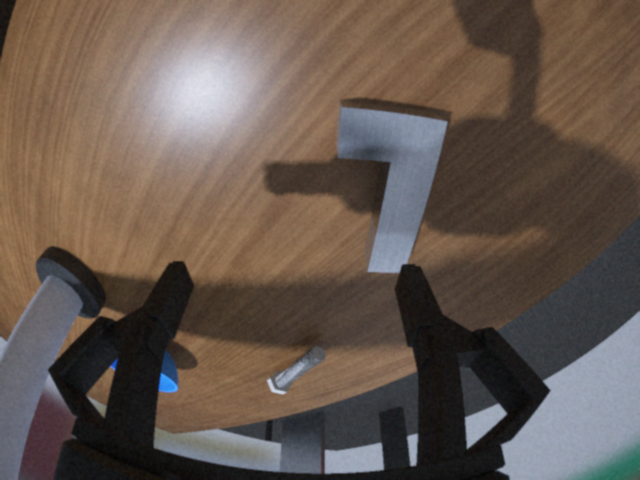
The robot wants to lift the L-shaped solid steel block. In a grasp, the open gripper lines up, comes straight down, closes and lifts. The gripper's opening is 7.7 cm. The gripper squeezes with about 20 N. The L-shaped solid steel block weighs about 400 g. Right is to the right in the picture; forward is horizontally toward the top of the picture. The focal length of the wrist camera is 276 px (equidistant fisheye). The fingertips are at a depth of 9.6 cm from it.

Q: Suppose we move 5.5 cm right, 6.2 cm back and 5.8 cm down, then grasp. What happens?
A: The fingers miss it, and close on air.

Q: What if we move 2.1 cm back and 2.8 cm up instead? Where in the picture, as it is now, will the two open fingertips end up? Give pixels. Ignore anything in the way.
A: (187, 364) and (398, 372)

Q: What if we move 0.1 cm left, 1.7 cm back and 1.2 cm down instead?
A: (208, 281) and (382, 284)

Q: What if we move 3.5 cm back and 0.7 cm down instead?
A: (218, 313) and (379, 316)

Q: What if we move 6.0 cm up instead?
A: (134, 431) and (434, 451)

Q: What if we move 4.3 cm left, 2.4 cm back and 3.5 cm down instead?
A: (158, 256) and (290, 259)

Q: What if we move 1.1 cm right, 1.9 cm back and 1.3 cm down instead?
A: (234, 282) and (407, 284)
